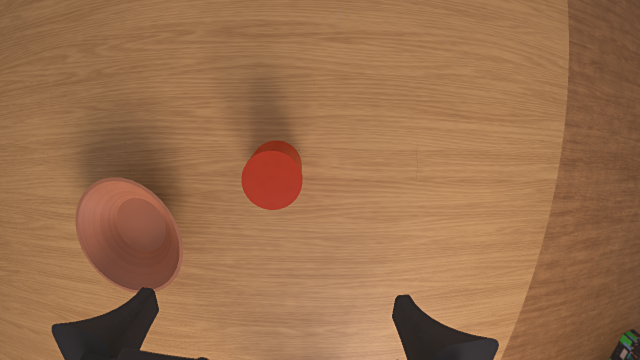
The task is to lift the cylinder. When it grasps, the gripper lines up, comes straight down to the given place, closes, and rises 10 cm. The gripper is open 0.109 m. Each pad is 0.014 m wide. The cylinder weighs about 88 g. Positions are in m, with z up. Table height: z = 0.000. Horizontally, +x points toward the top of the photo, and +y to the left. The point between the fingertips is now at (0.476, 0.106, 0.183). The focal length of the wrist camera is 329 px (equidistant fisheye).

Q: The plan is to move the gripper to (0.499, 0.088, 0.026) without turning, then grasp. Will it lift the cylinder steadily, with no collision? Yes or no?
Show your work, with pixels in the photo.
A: Open fingertips: (242, 170) and (367, 173)
Their height above the table: 0.026 m
Way in: clear.
The fingers overlap it by 0.028 m from their tips.
Width at the pads: 0.047 m
Once gripped, the pads press on it head-on.
Weight: about 88 g
Center of mass: (274, 172), 0.001 m horizontally from the middle of where it's gripped
The pads can hold that.
Answer: Yes
